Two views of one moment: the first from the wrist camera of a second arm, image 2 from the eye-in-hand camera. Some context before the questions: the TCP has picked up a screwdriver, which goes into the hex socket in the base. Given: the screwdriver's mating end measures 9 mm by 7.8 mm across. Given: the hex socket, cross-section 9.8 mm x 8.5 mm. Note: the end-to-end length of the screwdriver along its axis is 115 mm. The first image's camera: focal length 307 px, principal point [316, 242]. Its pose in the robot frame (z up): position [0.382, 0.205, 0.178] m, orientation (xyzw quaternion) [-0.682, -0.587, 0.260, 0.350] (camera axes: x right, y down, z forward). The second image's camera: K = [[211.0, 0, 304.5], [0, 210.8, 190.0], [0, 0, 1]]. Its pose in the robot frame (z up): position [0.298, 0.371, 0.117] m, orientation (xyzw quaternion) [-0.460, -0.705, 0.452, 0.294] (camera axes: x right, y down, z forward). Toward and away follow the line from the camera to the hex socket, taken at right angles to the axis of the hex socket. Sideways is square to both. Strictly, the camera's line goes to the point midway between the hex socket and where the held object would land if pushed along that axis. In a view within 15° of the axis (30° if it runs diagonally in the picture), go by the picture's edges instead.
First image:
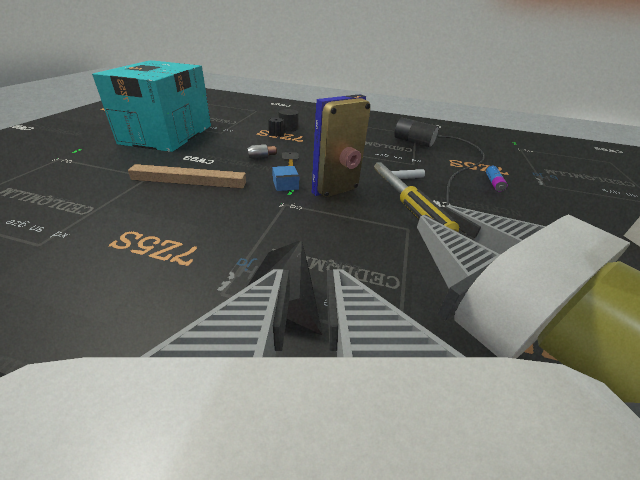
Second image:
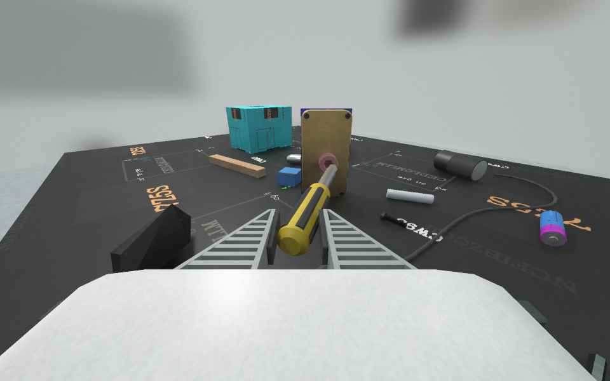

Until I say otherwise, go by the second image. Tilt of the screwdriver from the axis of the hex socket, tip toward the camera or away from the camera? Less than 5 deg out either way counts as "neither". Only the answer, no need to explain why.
away
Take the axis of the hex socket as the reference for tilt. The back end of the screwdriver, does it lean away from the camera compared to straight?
No
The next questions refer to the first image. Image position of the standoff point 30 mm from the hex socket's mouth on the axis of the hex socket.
[372, 171]
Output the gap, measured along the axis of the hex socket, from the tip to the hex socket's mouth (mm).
35 mm
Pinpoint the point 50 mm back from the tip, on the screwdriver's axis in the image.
[403, 190]
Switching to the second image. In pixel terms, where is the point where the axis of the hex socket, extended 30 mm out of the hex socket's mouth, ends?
[331, 174]
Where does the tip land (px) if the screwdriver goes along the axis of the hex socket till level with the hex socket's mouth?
[328, 157]
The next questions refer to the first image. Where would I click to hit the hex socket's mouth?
[353, 160]
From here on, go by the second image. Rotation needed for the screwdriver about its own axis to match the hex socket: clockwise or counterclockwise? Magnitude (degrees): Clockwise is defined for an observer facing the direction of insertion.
Hard to tell from this view: probably between 22 deg clockwise and 8 deg counterclockwise. A closer look or another angle would help.
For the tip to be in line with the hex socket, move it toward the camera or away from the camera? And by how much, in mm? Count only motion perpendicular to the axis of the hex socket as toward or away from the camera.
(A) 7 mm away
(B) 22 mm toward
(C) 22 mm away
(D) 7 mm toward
A
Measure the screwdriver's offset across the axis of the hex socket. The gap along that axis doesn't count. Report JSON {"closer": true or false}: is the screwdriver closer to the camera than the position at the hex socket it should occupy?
{"closer": true}
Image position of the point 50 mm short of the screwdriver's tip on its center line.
[321, 189]
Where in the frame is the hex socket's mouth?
[328, 164]
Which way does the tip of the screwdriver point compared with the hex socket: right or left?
Right
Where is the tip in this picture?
[332, 168]
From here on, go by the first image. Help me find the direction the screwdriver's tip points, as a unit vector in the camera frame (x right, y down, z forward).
[-0.30, -0.60, 0.74]
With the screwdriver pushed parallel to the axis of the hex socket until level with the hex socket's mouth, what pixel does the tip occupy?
[354, 153]
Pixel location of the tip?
[377, 166]
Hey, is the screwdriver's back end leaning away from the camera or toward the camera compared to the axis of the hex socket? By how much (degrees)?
toward, 14 deg
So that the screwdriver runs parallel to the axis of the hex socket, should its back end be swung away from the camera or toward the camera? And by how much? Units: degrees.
away, 14 deg
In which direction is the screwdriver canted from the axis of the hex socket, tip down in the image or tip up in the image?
up
